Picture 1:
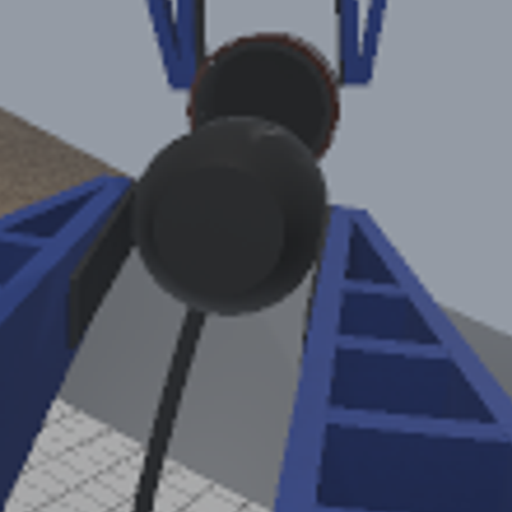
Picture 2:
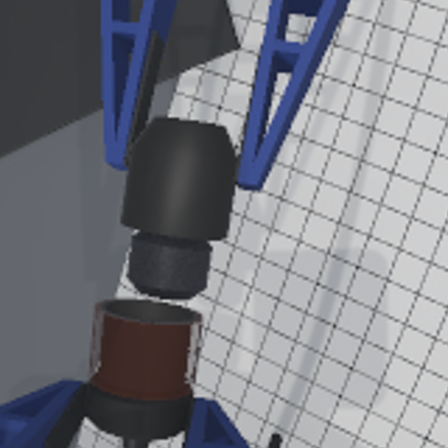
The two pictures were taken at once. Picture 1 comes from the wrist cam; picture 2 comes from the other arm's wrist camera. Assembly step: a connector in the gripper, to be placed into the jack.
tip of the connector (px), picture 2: [164, 293]
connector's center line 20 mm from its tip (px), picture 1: [236, 209]
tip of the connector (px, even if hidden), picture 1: [252, 190]
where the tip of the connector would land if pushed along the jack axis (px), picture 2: [163, 301]
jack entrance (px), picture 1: [262, 110]
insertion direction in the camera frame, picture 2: [-0.14, 0.98, 0.17]
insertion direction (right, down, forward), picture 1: [-0.06, 0.01, 1.00]
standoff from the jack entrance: 1.8 mm
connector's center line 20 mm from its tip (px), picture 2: [178, 201]

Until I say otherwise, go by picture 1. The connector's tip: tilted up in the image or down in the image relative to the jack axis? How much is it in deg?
1 deg down

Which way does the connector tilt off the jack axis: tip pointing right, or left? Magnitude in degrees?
1 deg right
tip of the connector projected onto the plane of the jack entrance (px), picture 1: [253, 188]

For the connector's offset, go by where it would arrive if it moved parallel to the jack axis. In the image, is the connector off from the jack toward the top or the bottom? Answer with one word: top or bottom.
bottom

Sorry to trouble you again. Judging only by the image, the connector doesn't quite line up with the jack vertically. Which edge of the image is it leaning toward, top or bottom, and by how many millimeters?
Bottom, 11.5 mm
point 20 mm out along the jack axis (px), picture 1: [251, 122]
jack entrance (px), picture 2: [148, 311]
